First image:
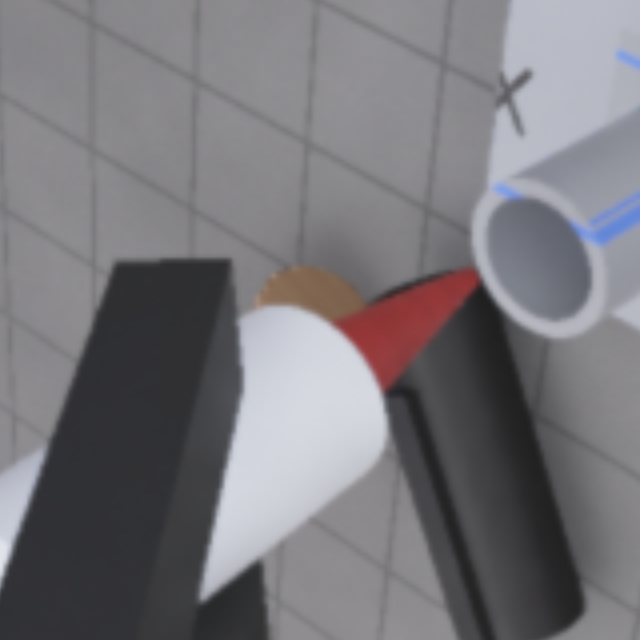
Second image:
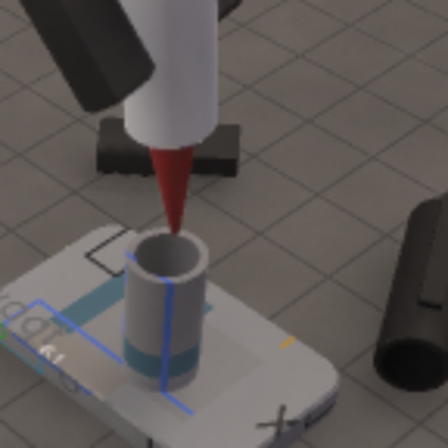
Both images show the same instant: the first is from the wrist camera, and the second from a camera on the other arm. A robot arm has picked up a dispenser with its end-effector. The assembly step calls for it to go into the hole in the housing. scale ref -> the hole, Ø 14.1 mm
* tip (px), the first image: (470, 276)
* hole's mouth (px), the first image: (537, 259)
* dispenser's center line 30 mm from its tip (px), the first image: (283, 410)
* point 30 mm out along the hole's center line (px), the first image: (338, 377)
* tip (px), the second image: (175, 231)
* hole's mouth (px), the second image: (167, 255)
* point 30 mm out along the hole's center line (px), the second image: (174, 140)
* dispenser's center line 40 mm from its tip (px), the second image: (169, 60)
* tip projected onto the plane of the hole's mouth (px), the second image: (173, 261)
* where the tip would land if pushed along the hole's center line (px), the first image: (521, 246)
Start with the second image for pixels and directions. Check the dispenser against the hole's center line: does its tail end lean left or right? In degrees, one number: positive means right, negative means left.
-5
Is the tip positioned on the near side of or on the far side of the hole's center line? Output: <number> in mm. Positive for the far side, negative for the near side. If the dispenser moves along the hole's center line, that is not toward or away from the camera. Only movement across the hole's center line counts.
-1.8
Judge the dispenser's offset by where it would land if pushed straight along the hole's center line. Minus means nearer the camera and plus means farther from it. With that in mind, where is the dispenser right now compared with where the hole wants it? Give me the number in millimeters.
-1.8 mm
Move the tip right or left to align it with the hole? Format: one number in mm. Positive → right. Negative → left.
-1.4
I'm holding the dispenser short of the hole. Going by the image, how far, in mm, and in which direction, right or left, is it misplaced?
1.4 mm, right
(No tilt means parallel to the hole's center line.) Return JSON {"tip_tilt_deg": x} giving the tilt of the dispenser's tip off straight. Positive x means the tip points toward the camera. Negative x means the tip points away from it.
{"tip_tilt_deg": 3}
